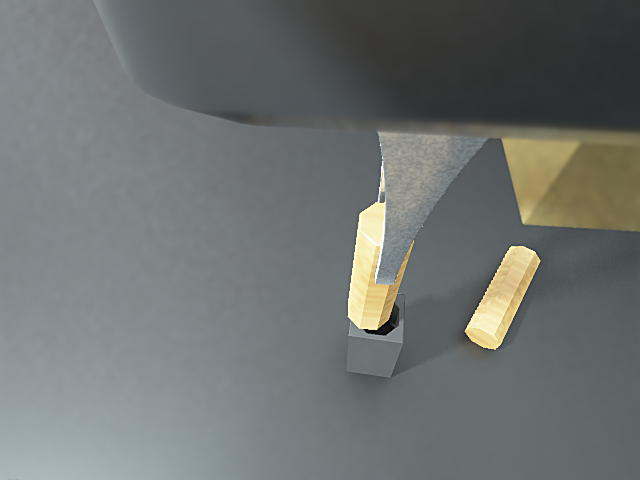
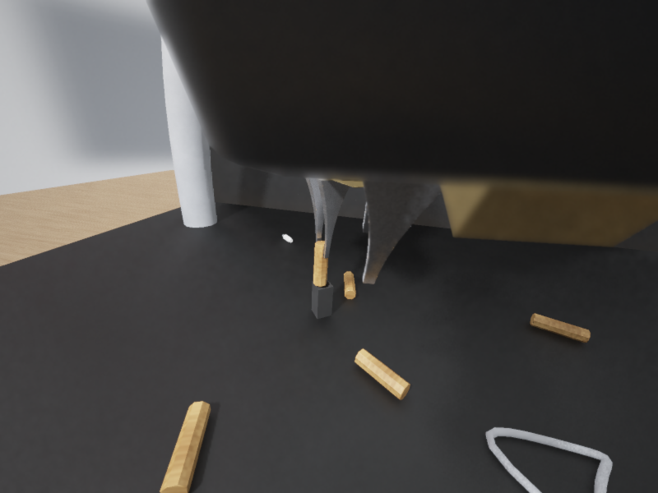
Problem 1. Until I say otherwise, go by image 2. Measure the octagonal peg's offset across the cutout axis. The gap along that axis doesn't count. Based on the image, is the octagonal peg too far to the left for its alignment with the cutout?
Yes

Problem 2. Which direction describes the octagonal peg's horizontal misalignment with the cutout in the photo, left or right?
Left

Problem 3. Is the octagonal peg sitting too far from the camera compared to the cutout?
No

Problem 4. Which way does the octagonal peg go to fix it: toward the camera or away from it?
Away from the camera, 1.5 mm.

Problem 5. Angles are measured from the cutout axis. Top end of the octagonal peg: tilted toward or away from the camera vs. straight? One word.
away
